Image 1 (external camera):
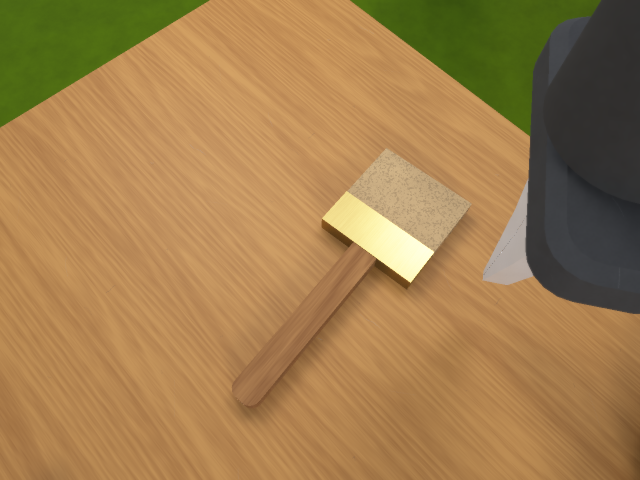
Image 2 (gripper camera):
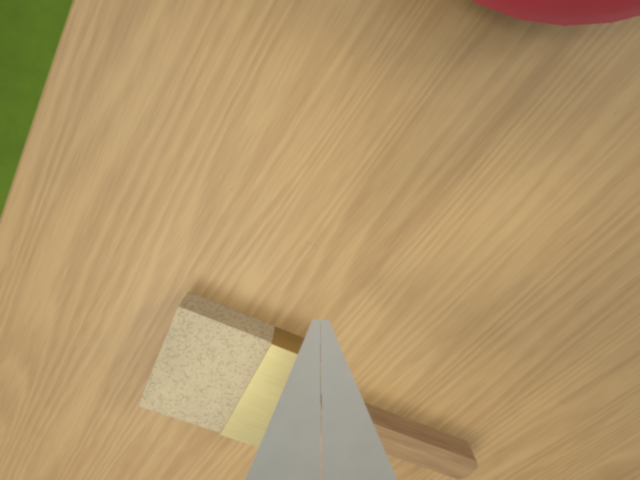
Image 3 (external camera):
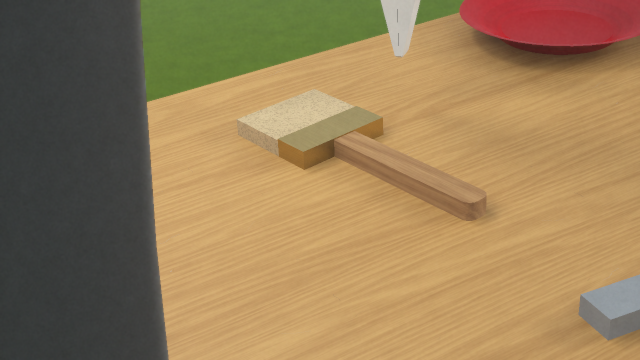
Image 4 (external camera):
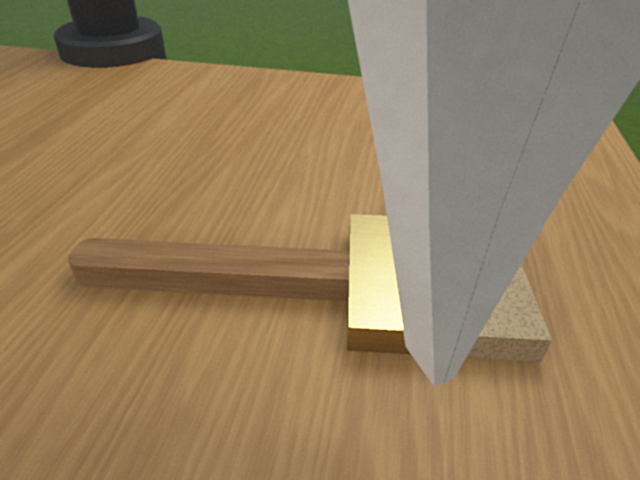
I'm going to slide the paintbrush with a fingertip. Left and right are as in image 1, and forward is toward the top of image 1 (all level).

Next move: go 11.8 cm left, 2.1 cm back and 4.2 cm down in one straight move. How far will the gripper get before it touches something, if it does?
About 9.1 cm
